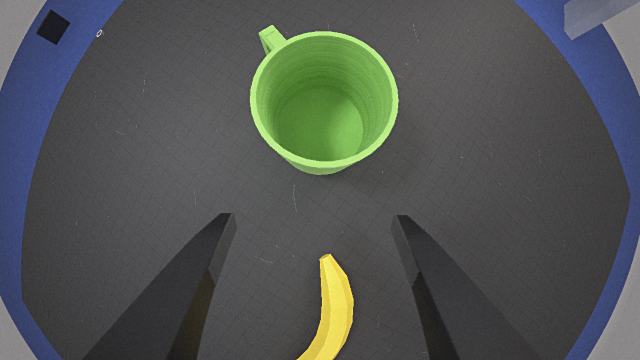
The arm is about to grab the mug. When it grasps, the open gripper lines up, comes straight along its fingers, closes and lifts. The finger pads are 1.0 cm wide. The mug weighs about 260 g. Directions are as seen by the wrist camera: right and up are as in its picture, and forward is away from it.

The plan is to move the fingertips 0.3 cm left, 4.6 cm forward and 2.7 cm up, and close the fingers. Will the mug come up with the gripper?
No.

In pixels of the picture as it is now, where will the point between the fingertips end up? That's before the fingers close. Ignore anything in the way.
(311, 166)

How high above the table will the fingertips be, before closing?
7.6 cm
